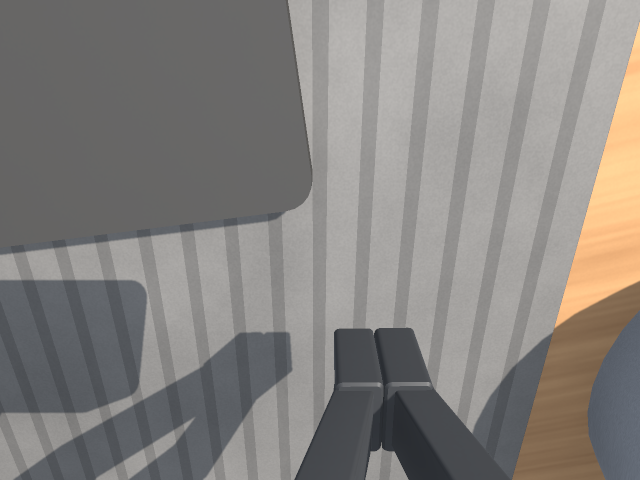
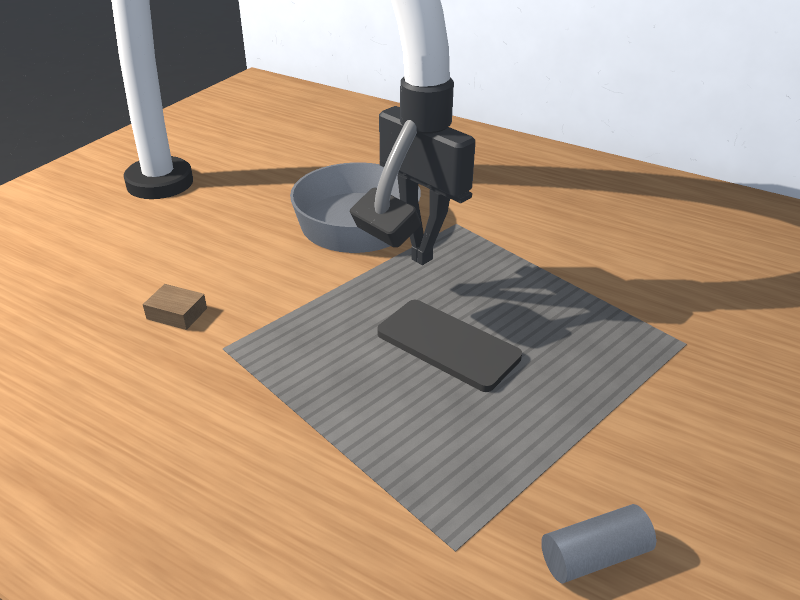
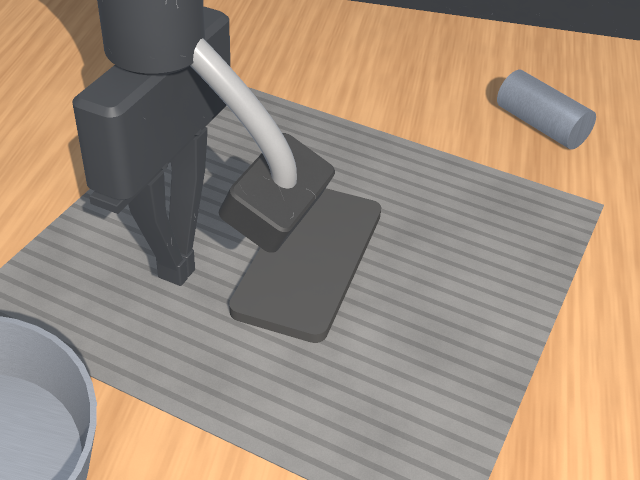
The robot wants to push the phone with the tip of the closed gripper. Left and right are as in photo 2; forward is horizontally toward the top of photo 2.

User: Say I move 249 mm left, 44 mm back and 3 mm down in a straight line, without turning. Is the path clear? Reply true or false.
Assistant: true
